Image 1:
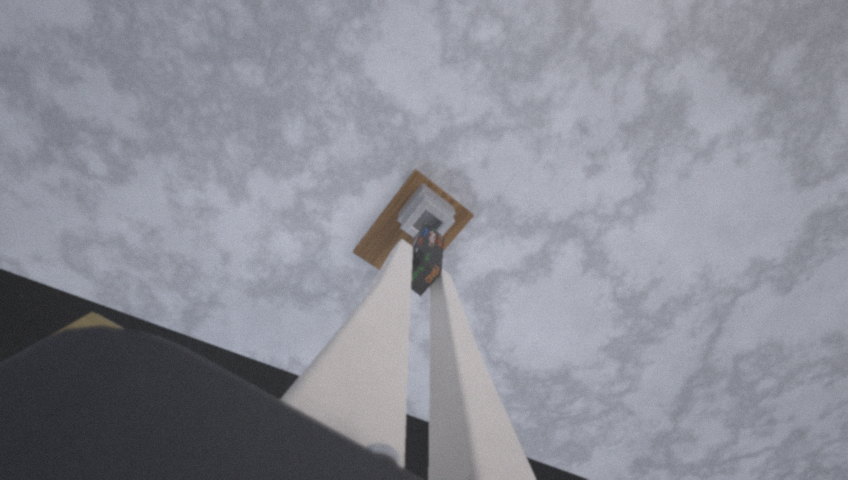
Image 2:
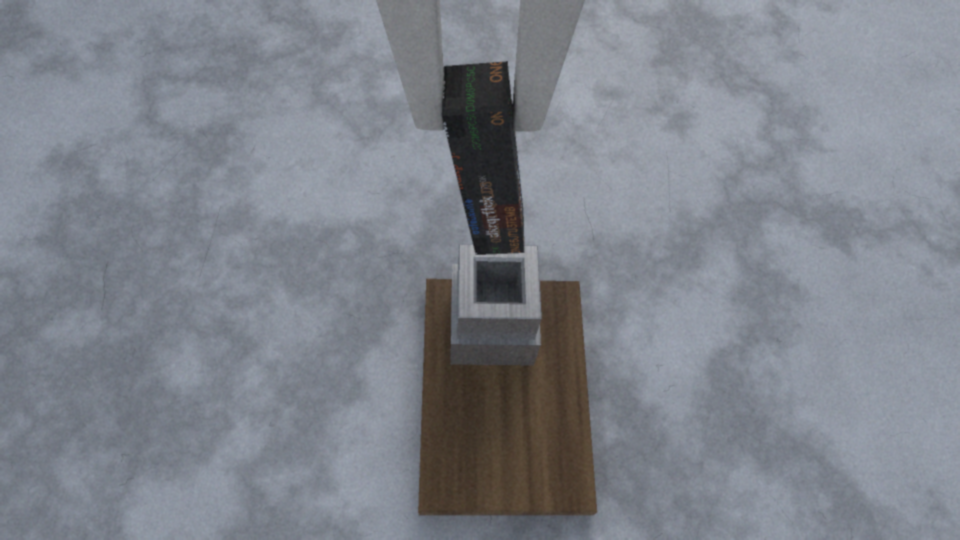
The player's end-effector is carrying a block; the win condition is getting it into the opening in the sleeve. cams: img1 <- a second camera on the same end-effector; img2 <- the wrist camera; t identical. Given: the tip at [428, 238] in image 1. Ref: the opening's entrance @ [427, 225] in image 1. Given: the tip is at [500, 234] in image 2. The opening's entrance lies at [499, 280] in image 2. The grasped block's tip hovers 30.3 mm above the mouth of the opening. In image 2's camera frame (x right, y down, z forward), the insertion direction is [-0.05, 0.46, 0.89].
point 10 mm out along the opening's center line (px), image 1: [428, 229]
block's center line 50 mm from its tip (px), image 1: [420, 265]
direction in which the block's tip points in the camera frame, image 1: [0.08, -0.25, 0.96]
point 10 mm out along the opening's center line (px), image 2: [501, 266]
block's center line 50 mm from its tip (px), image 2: [481, 126]
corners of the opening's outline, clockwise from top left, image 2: [476, 259], [521, 260], [522, 301], [476, 300]
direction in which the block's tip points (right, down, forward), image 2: [0.11, 0.47, 0.87]
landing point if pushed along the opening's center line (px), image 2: [493, 279]
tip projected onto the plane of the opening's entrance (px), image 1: [425, 223]
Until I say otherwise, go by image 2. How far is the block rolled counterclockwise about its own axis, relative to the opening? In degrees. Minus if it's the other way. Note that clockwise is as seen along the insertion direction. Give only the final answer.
-1
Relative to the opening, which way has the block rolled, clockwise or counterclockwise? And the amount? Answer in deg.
clockwise, 1 degree
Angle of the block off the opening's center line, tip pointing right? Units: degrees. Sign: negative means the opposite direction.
9
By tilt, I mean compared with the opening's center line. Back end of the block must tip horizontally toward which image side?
Right
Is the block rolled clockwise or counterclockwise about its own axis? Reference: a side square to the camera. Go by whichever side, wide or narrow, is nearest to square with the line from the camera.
clockwise
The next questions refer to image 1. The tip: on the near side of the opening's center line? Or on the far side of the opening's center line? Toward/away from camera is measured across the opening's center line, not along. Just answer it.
near side
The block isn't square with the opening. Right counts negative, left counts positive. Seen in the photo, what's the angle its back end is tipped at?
6°
